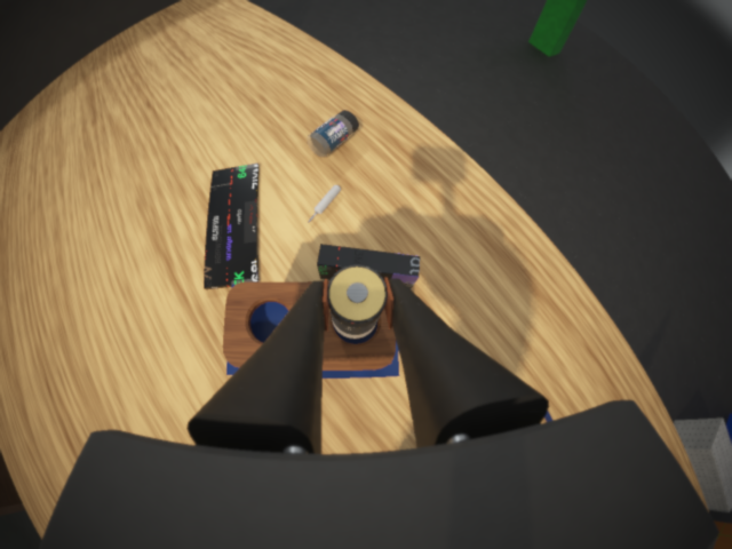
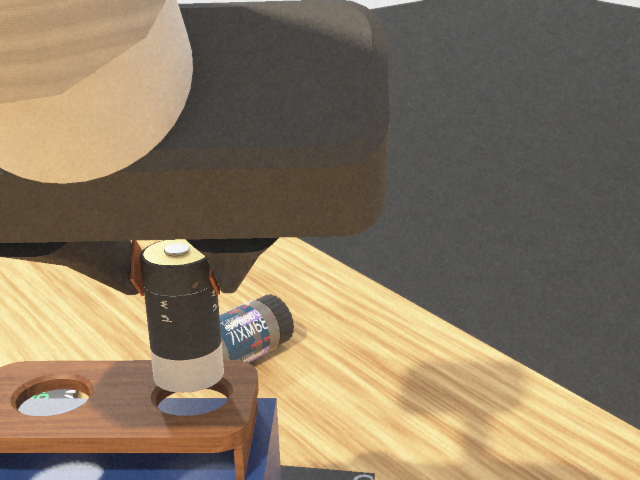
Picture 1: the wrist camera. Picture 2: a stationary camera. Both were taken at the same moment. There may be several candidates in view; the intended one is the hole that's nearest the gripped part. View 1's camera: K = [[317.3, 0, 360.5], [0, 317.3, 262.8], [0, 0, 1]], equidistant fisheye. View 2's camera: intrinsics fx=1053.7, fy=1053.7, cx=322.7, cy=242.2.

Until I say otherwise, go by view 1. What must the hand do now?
Shift the gripped part 0.0009 m right and 0.0017 m down in the image. Then slide it straight in.
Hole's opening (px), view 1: (355, 321)
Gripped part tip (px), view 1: (354, 316)
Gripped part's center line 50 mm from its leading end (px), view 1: (357, 293)
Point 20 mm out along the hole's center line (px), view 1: (356, 314)
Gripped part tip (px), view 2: (188, 375)
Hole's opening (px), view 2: (192, 393)
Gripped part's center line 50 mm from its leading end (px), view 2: (177, 251)
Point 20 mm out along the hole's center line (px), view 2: (187, 345)
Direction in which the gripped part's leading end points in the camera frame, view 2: [0.03, 0.92, 0.39]
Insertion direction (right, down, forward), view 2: [0.03, 0.92, 0.39]
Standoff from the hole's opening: 0.0068 m
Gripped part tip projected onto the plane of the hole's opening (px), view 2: (190, 390)
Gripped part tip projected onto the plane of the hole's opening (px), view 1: (354, 318)
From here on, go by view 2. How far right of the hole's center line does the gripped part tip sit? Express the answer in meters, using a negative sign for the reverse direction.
-0.0005
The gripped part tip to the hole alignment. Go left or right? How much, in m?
Right, 0.0005 m
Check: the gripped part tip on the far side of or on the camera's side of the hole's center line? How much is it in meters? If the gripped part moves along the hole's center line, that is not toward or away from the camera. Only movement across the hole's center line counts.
Far side, 0.0019 m
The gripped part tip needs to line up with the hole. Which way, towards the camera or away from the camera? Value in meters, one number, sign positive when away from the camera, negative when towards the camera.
-0.0019
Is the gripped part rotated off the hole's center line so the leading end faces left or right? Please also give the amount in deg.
0 deg
